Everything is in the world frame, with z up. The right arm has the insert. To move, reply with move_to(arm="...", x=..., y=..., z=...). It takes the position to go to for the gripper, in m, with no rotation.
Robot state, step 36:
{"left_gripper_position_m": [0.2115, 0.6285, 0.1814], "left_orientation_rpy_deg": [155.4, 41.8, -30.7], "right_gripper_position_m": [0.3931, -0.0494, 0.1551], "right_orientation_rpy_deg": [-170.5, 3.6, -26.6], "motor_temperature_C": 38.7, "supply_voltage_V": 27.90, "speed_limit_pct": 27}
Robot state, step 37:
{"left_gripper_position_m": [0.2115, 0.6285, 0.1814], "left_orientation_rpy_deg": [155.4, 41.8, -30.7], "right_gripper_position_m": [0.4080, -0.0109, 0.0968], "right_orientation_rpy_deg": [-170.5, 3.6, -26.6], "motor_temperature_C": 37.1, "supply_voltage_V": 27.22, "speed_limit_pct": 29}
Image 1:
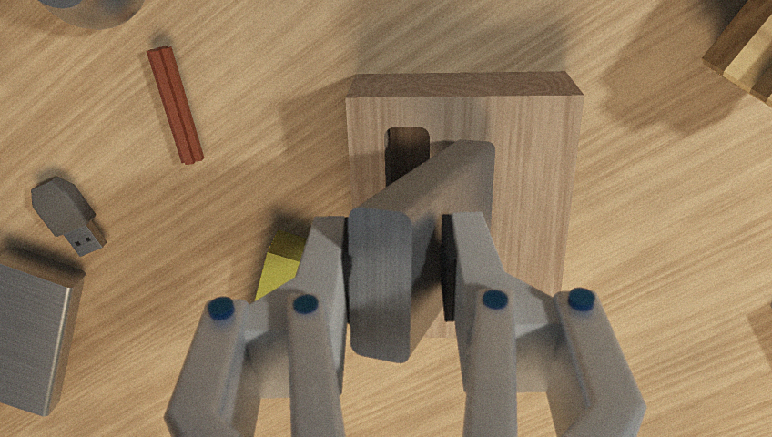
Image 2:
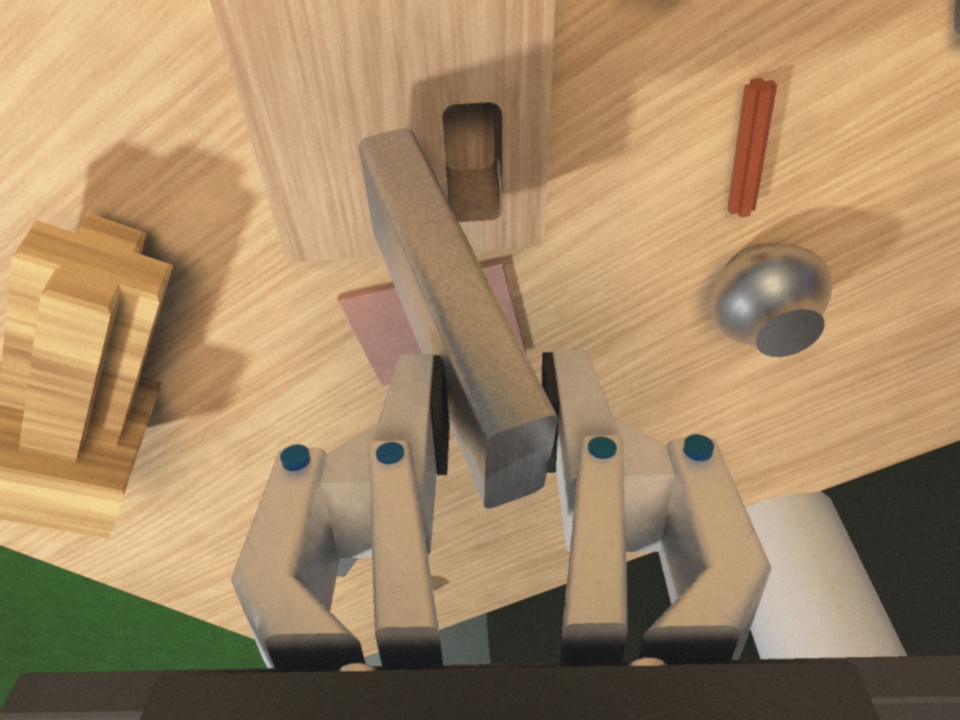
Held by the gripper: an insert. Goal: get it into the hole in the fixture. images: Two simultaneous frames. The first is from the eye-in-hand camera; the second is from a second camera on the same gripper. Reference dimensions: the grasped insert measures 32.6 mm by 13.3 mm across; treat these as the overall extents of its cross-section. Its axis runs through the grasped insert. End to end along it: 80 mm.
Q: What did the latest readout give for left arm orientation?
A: [155.4, 41.8, -30.7]
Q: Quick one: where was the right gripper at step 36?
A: [0.3931, -0.0494, 0.1551]
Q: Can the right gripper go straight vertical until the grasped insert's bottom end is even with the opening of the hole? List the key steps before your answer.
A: Now at [0.4080, -0.0109, 0.0968]
Move by [0.0000, 0.0000, -0.0095]
x: 0.4080 + 0.0000 = 0.4080
y: -0.0109 + 0.0000 = -0.0109
z: 0.0968 - 0.0095 = 0.0873
Answer: move_to(arm="right", x=0.4080, y=-0.0109, z=0.0873)
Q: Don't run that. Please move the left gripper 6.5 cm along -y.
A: move_to(arm="left", x=0.2115, y=0.5635, z=0.1814)
